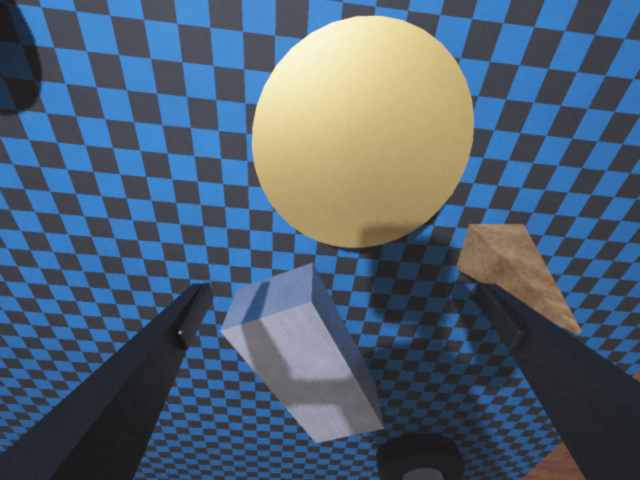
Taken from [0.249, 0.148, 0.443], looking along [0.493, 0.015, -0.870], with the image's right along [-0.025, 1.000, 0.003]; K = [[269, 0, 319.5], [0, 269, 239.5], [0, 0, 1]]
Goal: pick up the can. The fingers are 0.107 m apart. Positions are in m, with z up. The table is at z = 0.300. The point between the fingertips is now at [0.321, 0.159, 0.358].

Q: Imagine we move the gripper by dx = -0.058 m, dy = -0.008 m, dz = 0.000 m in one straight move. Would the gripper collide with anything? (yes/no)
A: no

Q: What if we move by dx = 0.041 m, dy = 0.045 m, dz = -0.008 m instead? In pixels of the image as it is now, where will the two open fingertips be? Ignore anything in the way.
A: [320, 343] and [530, 343]

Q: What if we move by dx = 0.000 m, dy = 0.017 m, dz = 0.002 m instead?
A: [253, 294] and [519, 294]

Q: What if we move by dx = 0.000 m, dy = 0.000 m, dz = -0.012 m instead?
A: [221, 273] and [461, 272]

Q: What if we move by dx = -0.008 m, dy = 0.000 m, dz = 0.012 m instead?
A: [196, 293] and [498, 292]
